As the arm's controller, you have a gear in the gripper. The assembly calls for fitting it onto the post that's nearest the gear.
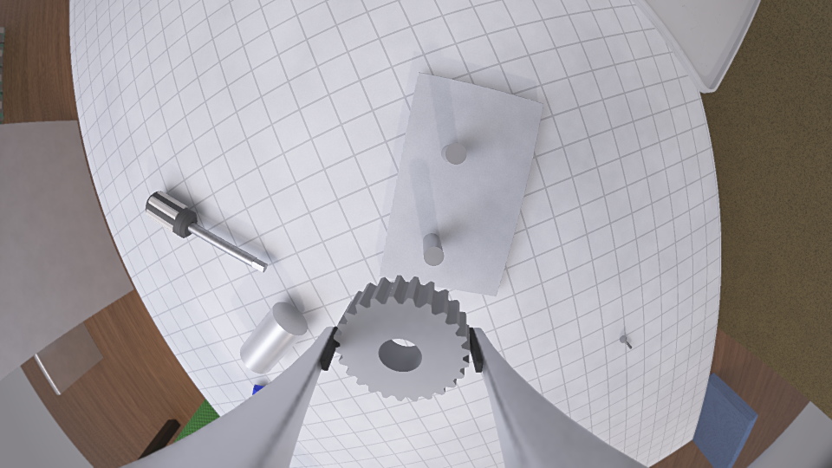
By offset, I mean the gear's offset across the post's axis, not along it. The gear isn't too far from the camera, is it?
Yes, it is.
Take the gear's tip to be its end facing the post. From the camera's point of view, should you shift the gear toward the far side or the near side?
The near side
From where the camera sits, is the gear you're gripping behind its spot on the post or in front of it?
Behind
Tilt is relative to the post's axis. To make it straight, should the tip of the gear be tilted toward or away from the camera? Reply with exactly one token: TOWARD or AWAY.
AWAY
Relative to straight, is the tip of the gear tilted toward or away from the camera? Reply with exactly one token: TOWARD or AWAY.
TOWARD
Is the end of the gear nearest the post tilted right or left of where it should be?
right
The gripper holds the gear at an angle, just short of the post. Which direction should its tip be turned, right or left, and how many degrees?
Left, 7 degrees
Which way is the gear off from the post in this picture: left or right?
left
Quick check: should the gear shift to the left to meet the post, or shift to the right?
It should shift to the right.
